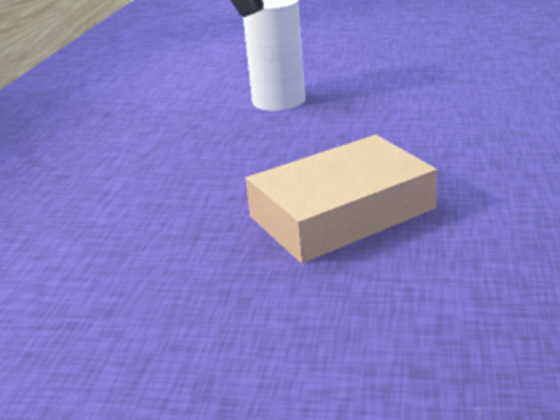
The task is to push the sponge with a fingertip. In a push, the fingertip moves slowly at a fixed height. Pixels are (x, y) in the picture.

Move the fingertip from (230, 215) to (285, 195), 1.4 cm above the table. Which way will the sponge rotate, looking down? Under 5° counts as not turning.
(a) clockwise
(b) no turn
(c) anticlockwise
a
